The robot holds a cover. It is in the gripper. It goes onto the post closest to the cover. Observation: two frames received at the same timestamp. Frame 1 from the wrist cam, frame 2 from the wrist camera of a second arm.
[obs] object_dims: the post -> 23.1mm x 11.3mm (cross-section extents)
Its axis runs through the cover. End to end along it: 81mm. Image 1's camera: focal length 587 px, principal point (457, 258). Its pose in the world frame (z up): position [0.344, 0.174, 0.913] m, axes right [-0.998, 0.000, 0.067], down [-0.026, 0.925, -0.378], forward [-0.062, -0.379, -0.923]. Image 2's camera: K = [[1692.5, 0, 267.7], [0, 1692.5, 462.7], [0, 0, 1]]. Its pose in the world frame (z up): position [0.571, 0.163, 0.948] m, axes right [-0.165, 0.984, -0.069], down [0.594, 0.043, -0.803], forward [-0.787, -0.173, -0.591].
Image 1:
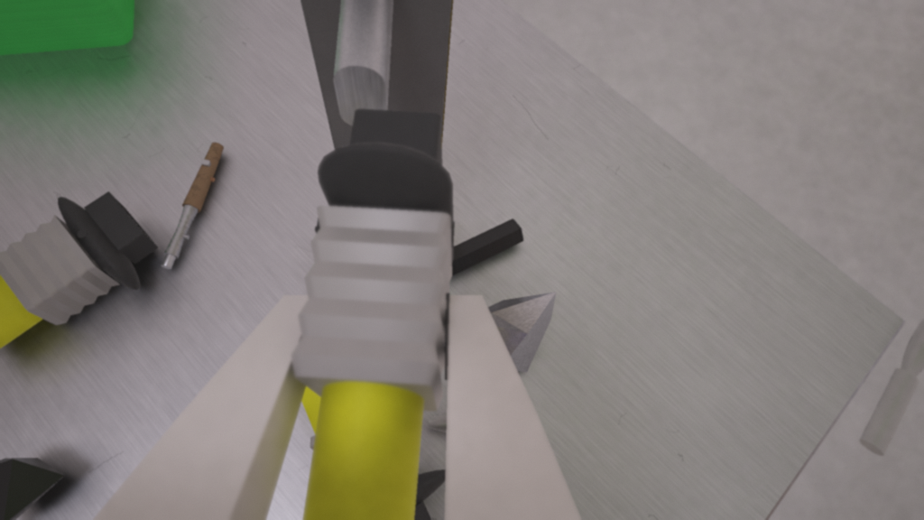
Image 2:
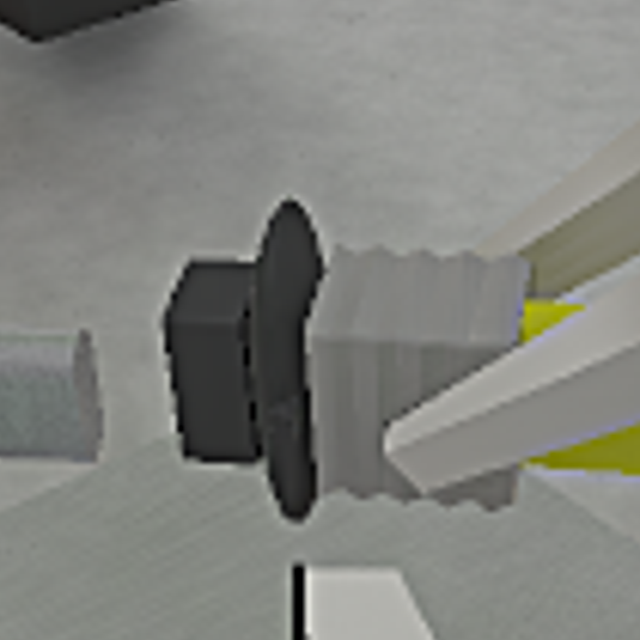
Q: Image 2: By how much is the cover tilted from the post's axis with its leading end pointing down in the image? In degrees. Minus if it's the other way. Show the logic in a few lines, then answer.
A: Leading end at (185, 360)
30 mm back along its center line: (368, 373)
If it were straight, that would be at (370, 366)
The difference has a component of 7.3 px down in the image
At about 6.34 px/mm, that's 7.3 / 6.34 = 1.2 mm
Its rear end leans asin(1.2 / 30) = 2° that way, so its leading end points up in the image
Answer: -2
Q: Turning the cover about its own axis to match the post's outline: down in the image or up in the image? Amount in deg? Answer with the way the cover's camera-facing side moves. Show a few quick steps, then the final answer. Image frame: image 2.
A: Across its leading end, its midline runs from (175, 285) to (195, 430)
Matched to the post, that would run from (176, 282) to (194, 433)
So it's rolled about 4° down in the image
Answer: 4 deg up
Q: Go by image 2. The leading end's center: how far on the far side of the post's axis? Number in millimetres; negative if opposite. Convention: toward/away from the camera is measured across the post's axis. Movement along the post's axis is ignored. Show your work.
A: Image 2: leading end at (185, 360), post at (88, 396)
Image 1: leading end at (403, 150), post at (361, 99)
Let g be the gap along the axis, d the offset away from image 2's camera, and s the offset downward in image 2
s ≈ -6.4 mm
In image 2 it looks 15.4 mm out along the axis: 0.96 g + 0.28 d = 15.4
In image 1 it looks 10.0 mm across the axis (right is positive): 0.89 d - 0.45 s = 10.0
Solving: g = 13.7 mm, d = 8.0 mm
Answer: 8.0
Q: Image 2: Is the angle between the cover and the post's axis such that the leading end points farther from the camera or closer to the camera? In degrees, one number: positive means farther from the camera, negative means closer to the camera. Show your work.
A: If it were straight, the cover would be seen about 77° from end-on
It's seen about 74° from end-on
Its rear end leans 77 - 74 = 3° closer to the camera, so its leading end points farther from the camera
Answer: 3
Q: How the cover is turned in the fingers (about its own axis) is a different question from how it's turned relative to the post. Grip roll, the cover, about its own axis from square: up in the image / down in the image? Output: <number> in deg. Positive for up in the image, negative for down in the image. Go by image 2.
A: 0
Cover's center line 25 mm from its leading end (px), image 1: (391, 253)
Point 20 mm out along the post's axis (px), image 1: (355, 174)
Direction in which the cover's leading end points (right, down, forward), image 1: [0.06, -0.92, 0.38]
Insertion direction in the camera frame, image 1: [0.00, -0.93, 0.38]
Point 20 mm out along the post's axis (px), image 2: (212, 401)
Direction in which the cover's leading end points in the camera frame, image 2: [-0.97, -0.08, 0.22]
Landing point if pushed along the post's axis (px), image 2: (103, 357)
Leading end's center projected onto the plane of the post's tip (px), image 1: (405, 99)
